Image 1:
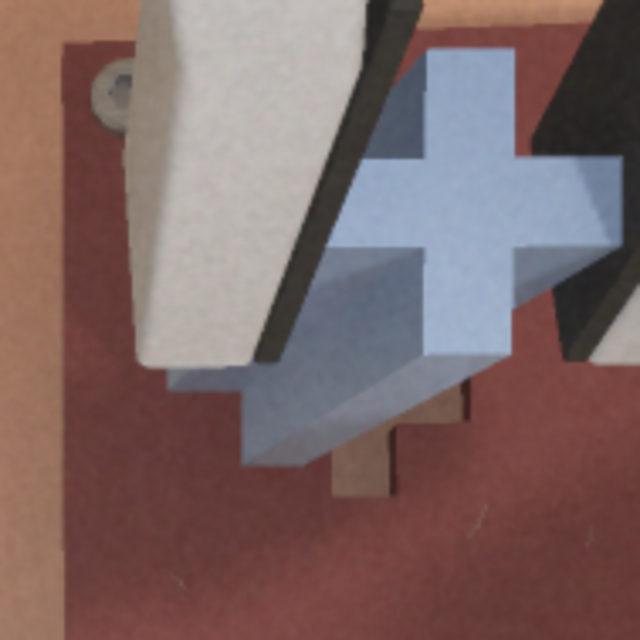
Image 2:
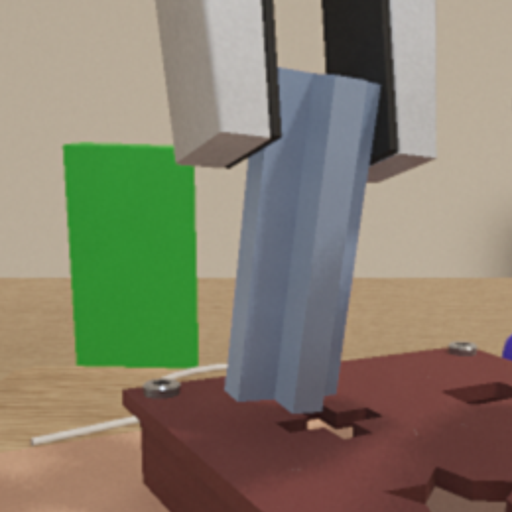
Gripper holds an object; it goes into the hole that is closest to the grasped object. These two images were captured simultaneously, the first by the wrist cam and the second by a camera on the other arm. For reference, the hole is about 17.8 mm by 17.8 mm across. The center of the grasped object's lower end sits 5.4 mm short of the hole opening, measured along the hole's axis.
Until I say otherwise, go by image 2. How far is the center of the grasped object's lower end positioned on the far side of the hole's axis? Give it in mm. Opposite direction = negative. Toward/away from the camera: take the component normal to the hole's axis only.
-2.7
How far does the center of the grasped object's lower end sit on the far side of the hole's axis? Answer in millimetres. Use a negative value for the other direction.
-2.7
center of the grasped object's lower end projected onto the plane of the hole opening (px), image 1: (263, 377)
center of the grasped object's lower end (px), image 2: (281, 392)
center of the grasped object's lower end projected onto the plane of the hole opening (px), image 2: (281, 424)
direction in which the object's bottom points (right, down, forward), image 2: [-0.15, 0.94, 0.30]
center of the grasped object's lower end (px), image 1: (273, 359)
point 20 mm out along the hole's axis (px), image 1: (417, 323)
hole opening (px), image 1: (363, 392)
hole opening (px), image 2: (330, 419)
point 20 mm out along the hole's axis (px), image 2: (333, 300)
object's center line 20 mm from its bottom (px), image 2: (296, 270)
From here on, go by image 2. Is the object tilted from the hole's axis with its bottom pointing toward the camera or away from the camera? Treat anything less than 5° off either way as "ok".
ok
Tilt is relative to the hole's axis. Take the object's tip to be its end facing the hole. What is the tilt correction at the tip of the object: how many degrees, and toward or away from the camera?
2° toward the camera
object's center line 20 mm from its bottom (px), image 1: (337, 307)
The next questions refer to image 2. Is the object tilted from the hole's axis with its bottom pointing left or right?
left
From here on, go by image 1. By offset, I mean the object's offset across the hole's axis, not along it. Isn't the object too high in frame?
Yes
